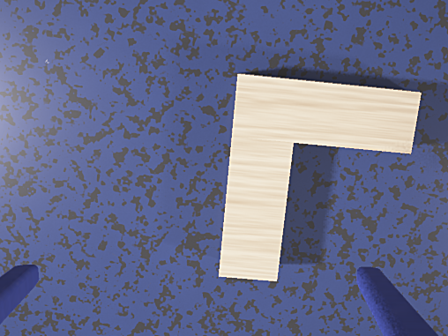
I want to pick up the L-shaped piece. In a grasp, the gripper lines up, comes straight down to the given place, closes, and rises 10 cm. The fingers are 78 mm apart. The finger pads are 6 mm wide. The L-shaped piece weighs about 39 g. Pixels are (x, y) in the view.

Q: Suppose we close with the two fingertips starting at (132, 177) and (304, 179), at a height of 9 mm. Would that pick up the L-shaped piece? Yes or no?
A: Yes
